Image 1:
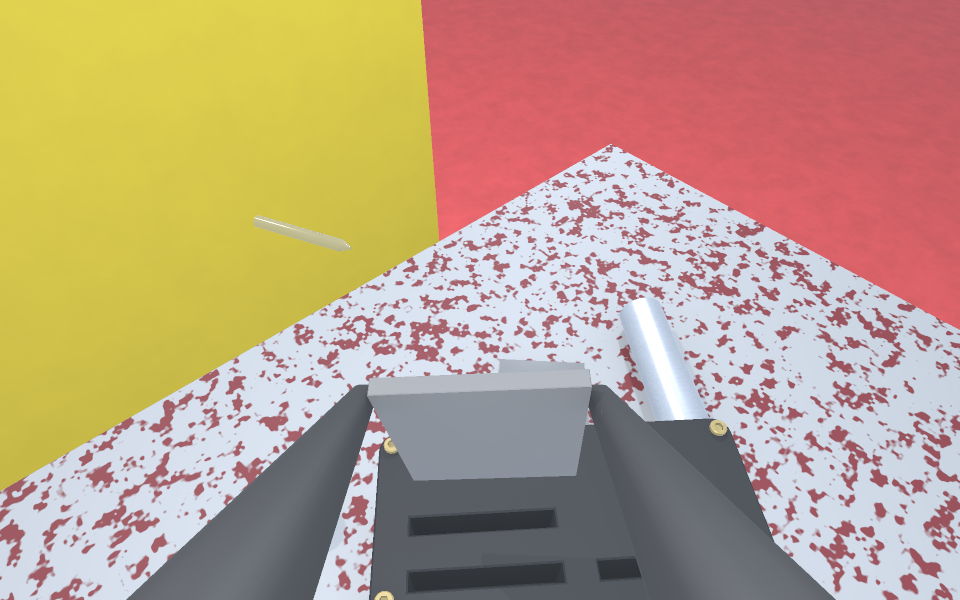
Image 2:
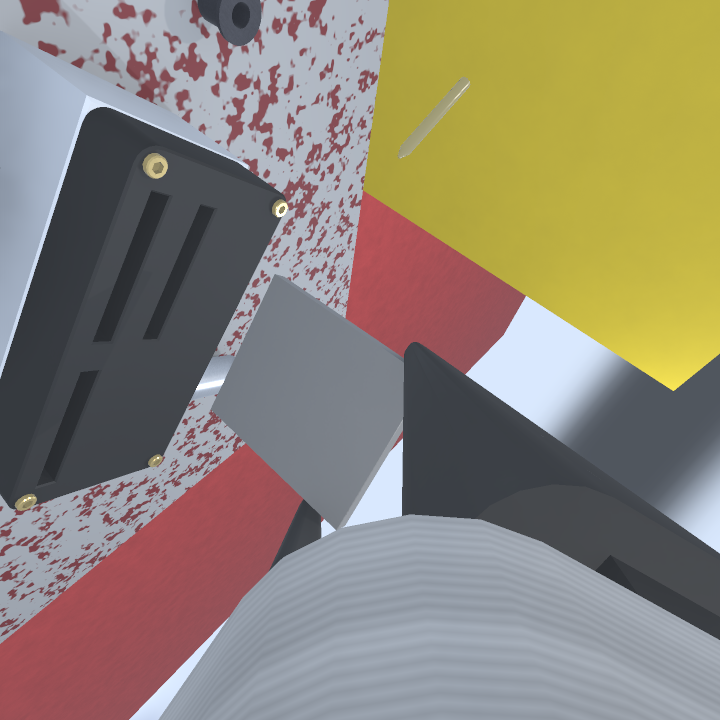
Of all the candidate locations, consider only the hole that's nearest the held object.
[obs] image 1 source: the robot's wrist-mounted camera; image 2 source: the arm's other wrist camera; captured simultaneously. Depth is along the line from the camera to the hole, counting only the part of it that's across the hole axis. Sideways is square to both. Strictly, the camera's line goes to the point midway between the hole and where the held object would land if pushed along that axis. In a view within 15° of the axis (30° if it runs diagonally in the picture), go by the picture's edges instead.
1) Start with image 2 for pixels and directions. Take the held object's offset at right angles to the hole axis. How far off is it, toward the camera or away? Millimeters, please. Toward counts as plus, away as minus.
-4.7 mm
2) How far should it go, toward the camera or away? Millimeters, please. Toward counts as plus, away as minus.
+4.7 mm
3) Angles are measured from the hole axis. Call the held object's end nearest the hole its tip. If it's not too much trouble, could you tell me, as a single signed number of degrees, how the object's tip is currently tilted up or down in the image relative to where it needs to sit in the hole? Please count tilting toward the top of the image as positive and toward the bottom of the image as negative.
-1.8°
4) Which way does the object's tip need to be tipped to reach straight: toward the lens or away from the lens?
Toward the lens, by 7.1°.
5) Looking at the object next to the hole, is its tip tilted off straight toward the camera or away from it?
Its tip is tilted off away from the camera.
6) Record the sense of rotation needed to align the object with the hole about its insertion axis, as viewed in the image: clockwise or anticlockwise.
anticlockwise
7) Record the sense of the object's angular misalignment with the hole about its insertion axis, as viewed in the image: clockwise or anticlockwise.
clockwise
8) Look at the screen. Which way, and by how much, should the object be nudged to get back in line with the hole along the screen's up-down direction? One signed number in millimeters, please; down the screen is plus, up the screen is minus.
-1.8 mm
